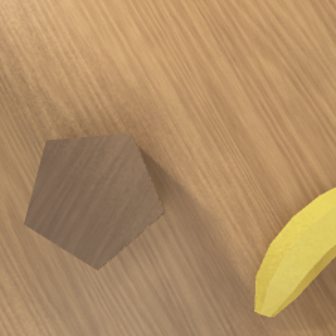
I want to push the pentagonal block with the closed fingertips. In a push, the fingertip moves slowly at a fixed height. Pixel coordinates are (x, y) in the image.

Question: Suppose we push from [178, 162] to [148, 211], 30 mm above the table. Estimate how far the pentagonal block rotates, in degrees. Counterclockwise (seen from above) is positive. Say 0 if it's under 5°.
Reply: -17
